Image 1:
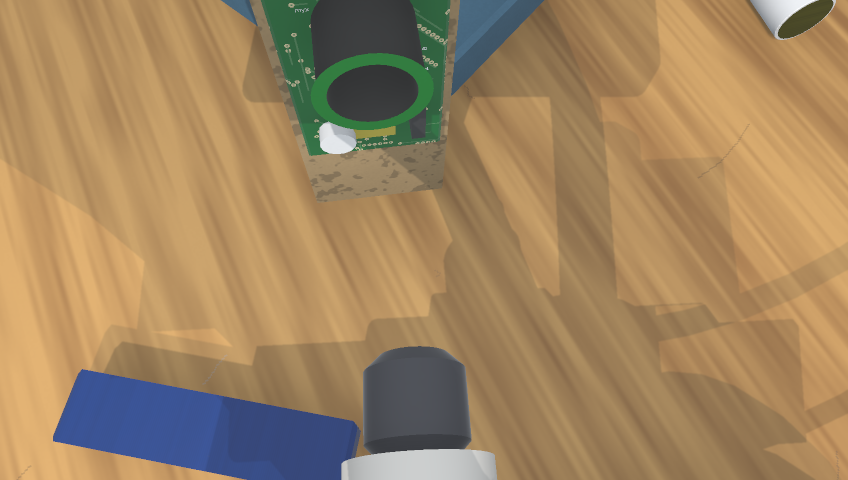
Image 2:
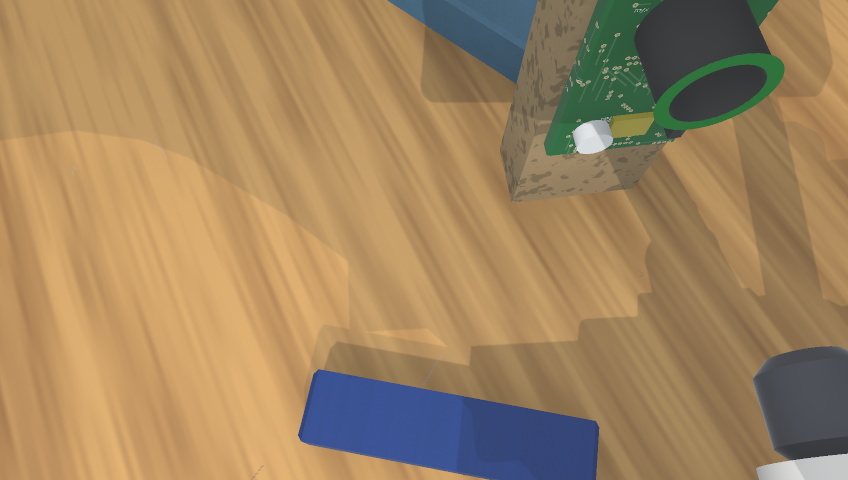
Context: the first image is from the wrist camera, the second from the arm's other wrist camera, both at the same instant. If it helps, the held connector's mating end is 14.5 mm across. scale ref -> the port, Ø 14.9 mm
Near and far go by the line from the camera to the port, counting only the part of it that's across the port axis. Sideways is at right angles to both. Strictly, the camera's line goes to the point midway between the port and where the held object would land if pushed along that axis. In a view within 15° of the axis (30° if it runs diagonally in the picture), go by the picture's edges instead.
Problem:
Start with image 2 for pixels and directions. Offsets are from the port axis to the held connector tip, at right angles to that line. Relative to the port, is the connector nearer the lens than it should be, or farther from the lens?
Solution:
Farther
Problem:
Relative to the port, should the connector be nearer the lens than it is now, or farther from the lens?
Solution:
Nearer
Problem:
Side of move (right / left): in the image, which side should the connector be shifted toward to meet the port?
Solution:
Right
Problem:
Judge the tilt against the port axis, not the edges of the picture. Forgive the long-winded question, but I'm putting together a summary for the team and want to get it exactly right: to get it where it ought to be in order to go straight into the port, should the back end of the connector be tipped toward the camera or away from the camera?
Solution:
Away
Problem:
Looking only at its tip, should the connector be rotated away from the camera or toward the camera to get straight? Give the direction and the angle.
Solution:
Toward the camera, 6.6°
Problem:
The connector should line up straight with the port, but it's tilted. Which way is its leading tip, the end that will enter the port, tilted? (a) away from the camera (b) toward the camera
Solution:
a
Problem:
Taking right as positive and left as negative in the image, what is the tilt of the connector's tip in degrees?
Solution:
1.5°
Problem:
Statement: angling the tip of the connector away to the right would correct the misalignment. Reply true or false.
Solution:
false
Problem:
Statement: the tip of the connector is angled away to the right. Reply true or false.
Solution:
true
